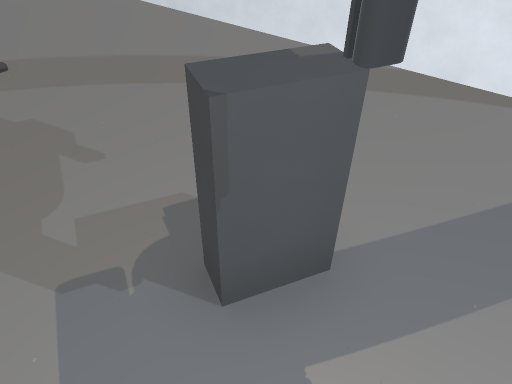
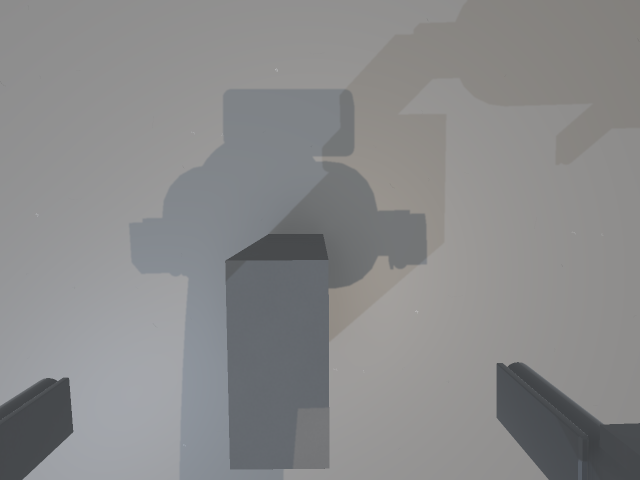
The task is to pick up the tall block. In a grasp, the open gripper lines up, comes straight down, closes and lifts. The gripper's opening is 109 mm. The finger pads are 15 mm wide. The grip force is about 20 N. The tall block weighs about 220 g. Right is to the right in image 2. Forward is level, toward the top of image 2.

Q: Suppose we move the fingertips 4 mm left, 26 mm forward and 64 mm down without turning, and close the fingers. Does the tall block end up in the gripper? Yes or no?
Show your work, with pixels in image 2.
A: Open fingertips: (147, 267) and (423, 258)
Their height above the table: 79 mm
Way in: clear.
The fingers overlap it by 41 mm from their tips.
Width at the pads: 31 mm
Once gripped, the pads press on it head-on.
Weight: about 220 g
Center of mass: (290, 317), 29 mm horizontally from the middle of where it's gripped
The pads can hold that.
Answer: Yes
